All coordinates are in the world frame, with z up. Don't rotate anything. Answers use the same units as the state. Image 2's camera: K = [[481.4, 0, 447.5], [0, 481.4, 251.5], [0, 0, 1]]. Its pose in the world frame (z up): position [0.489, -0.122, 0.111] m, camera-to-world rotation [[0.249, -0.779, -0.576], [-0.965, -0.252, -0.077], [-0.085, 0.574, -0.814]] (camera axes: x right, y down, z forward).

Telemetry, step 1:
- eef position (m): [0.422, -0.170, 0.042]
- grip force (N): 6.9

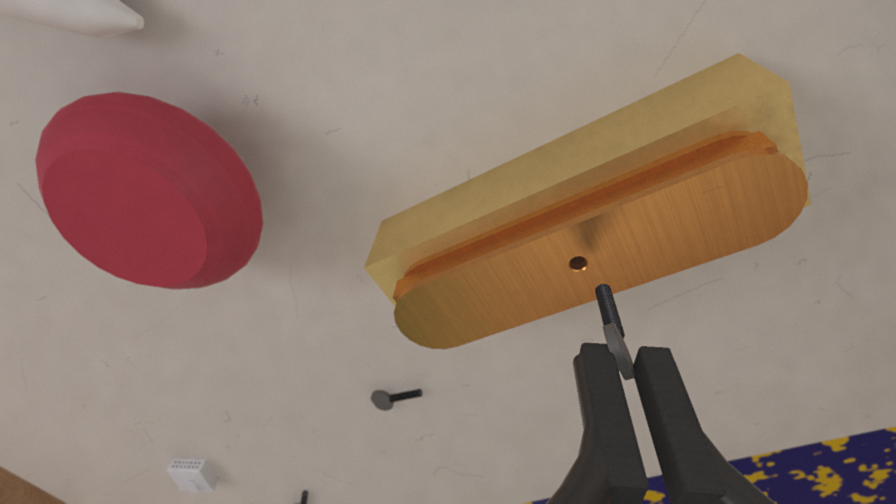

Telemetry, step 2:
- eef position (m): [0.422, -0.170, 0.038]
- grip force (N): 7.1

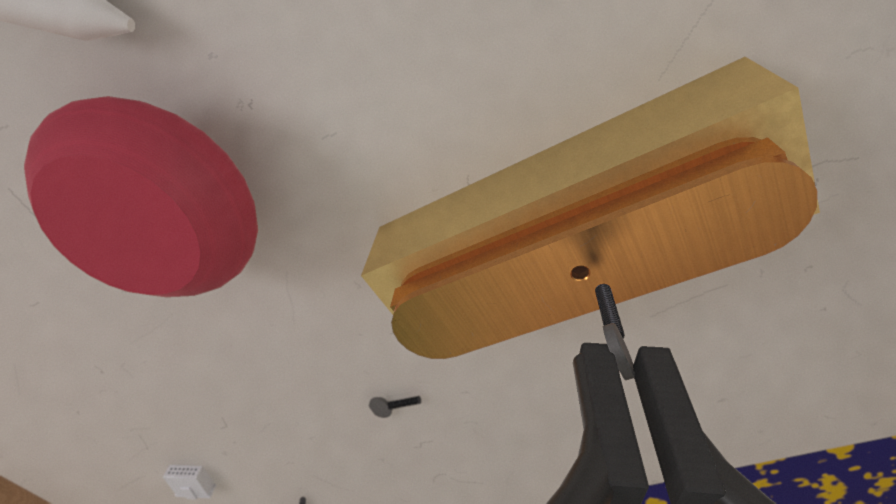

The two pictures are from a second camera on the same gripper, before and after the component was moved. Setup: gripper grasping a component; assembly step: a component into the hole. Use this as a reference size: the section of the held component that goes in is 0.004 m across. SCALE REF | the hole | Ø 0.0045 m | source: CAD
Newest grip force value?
7.1 N

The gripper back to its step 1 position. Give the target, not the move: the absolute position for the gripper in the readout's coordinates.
[0.422, -0.170, 0.042]
